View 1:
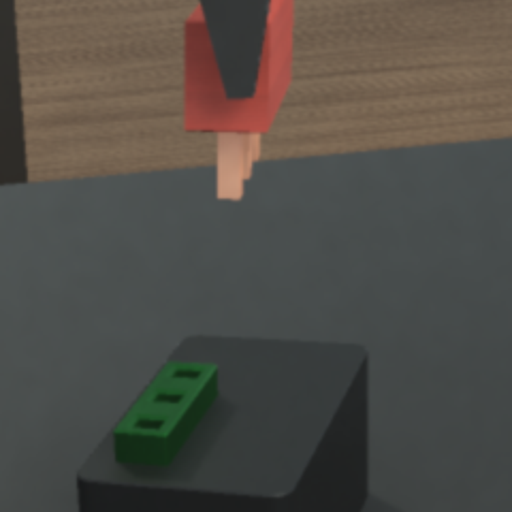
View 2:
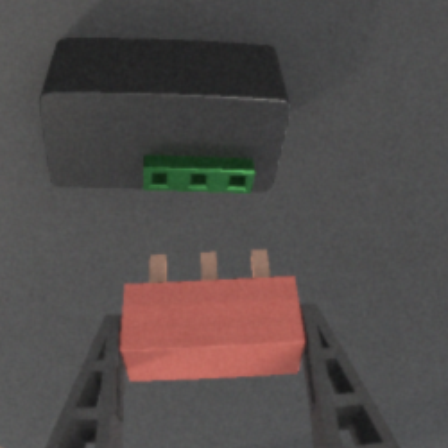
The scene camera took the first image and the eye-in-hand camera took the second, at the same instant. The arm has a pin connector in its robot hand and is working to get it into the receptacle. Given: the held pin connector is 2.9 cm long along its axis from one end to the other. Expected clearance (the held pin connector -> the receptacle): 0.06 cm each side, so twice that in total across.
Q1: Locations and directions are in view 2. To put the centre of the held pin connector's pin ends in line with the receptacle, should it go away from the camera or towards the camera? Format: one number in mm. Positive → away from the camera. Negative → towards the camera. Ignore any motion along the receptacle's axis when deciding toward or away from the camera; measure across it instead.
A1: 14.2
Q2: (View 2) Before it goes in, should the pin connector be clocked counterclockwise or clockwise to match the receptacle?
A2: clockwise
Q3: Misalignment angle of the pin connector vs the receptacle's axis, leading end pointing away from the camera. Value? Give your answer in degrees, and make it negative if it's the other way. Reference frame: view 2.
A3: 3
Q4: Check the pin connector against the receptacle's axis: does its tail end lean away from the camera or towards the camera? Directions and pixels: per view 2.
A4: towards
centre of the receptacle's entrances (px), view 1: x=167, y=395
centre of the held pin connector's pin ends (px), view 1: x=239, y=176
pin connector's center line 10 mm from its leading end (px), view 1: x=240, y=117
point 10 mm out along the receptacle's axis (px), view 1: x=164, y=342
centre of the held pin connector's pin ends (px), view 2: x=208, y=257
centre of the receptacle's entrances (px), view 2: x=198, y=181
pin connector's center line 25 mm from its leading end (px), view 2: x=212, y=346
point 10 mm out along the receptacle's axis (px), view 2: x=199, y=205
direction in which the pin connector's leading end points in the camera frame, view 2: [-0.02, -0.77, 0.64]
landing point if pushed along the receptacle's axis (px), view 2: x=202, y=146
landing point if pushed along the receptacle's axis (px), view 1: x=245, y=400
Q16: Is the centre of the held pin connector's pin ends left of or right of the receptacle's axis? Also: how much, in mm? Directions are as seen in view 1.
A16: right, 13.7 mm
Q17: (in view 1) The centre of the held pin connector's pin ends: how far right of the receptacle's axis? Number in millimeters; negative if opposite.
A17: 13.7
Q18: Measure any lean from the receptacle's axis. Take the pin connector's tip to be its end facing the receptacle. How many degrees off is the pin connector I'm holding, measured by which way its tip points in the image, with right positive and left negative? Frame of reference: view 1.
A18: -3°
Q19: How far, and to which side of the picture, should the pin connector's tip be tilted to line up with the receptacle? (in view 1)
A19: 3° to the right
